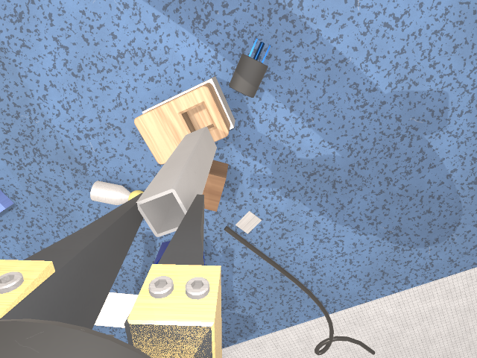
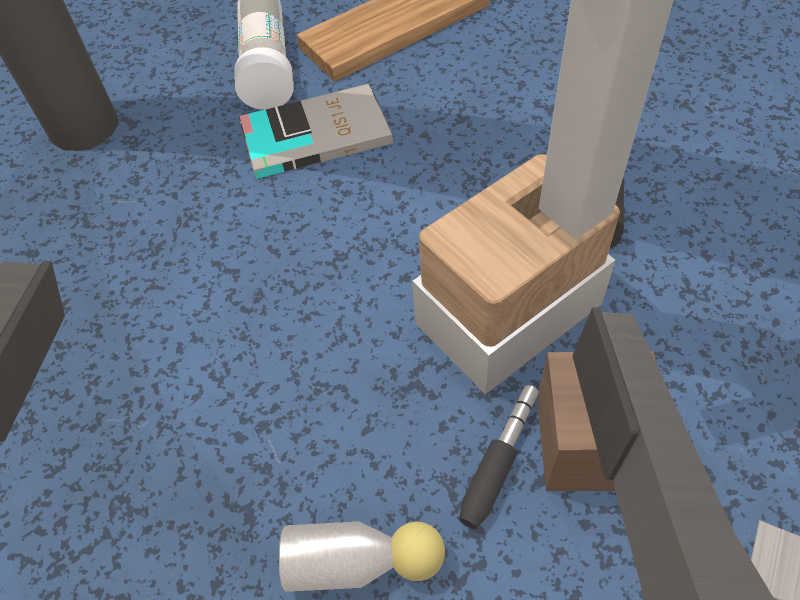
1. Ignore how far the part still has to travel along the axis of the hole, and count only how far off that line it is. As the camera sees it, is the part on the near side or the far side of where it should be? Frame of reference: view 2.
the near side
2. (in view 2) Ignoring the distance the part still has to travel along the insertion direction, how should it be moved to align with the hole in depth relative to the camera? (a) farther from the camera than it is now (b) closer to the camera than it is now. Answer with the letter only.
a
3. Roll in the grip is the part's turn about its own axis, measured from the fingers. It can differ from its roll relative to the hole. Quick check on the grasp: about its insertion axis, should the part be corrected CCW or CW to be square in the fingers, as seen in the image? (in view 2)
CW
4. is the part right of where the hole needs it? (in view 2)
yes
